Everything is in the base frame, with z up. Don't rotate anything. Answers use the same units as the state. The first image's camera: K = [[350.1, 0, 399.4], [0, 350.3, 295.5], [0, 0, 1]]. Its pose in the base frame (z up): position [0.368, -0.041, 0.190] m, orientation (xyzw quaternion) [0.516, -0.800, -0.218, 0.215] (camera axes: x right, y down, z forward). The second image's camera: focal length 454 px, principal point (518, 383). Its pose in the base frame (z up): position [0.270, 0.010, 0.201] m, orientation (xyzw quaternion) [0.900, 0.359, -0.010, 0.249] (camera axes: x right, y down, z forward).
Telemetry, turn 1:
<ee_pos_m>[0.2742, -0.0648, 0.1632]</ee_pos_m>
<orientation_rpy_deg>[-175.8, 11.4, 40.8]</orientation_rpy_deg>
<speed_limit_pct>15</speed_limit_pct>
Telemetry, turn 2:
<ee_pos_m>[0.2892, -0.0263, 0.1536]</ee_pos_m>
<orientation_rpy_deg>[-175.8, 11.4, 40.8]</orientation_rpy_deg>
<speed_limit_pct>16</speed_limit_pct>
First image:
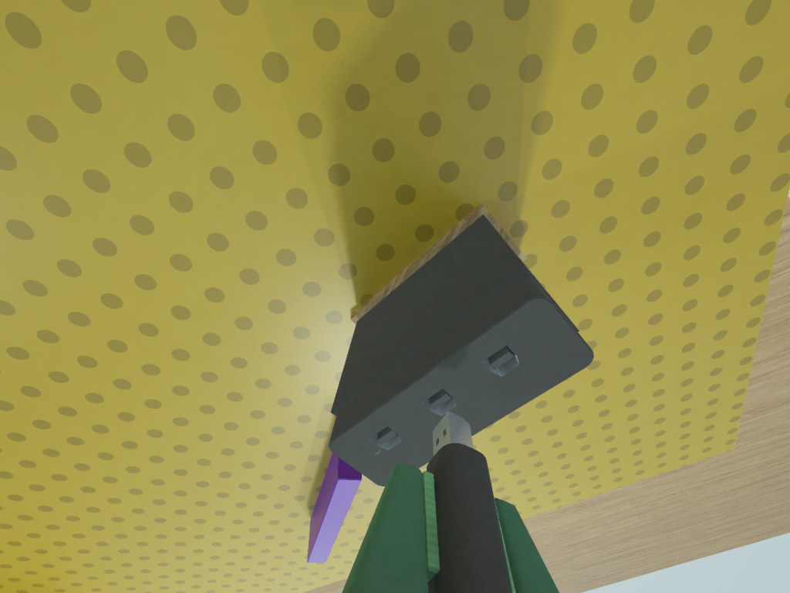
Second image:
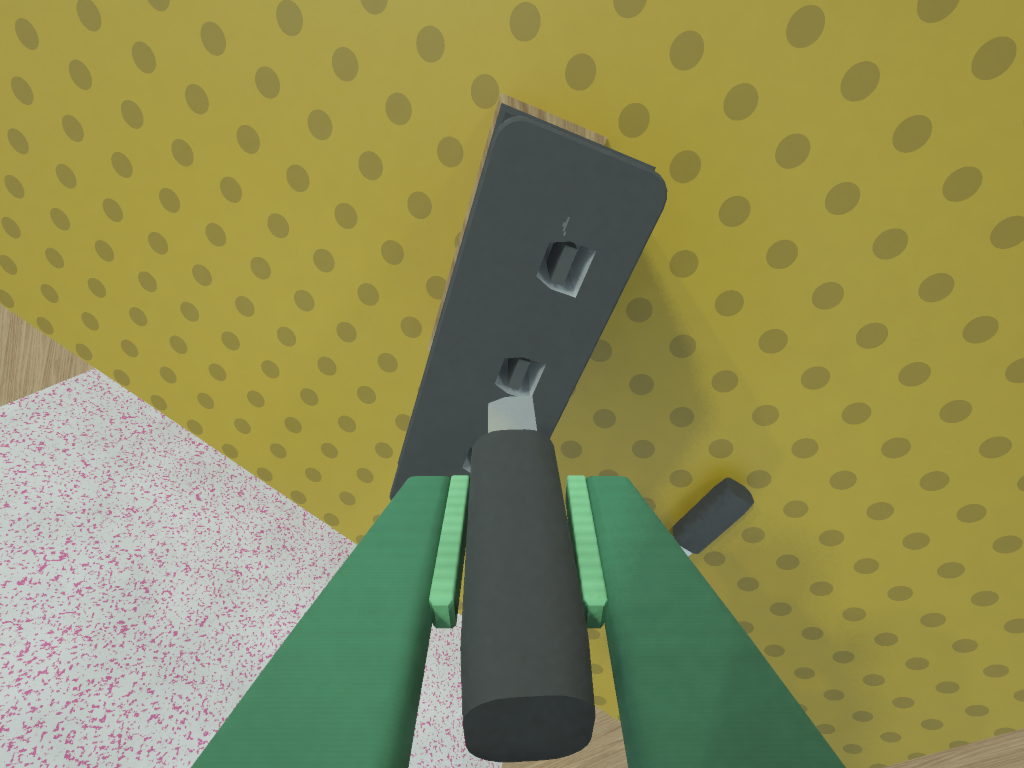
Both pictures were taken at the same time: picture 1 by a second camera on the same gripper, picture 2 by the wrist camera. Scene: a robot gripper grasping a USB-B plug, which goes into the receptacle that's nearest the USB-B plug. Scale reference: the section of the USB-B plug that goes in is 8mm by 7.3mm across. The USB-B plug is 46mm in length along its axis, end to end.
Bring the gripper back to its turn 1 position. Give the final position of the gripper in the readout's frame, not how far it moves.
[0.2742, -0.0648, 0.1632]
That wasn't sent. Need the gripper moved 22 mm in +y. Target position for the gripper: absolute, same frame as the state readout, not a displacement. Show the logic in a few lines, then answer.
Now at [0.2892, -0.0263, 0.1536]
Move by [0.0000, 0.0220, 0.0000]
x: 0.2892 + 0.0000 = 0.2892
y: -0.0263 + 0.0220 = -0.0043
z: 0.1536 + 0.0000 = 0.1536
=> [0.2892, -0.0043, 0.1536]
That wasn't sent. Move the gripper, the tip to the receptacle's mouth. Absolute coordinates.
[0.2871, -0.0245, 0.1442]
